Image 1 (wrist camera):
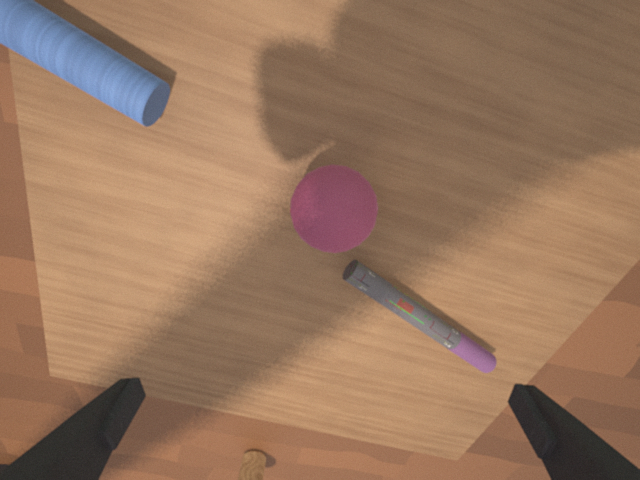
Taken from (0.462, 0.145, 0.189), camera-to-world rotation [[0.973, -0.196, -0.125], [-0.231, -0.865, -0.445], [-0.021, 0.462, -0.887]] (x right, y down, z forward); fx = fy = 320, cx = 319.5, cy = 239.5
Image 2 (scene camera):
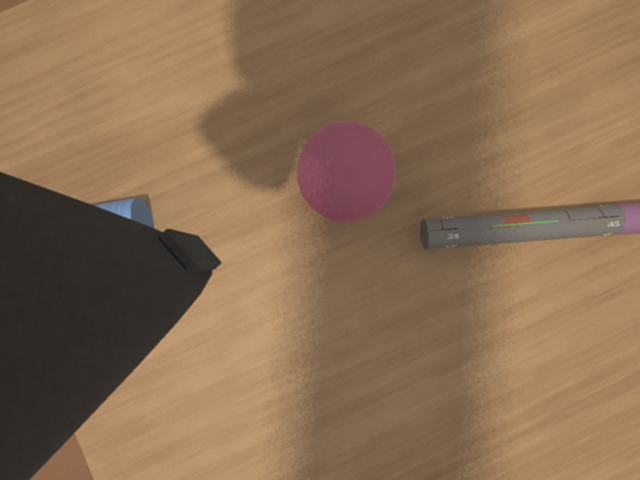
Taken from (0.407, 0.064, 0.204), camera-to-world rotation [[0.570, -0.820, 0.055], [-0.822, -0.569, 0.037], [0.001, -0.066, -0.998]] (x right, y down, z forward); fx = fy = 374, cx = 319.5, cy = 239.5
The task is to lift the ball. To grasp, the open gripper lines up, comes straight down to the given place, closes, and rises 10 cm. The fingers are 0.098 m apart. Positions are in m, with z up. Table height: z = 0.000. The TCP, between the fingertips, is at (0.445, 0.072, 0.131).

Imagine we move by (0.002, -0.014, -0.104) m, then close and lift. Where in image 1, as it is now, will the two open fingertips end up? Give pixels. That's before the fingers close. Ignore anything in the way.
(250, 244) and (420, 246)

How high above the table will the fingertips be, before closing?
0.027 m

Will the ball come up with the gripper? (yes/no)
no

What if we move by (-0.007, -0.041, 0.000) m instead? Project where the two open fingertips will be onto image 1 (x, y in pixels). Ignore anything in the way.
(183, 471) and (481, 478)

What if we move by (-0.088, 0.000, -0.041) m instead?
(3, 330) and (236, 333)
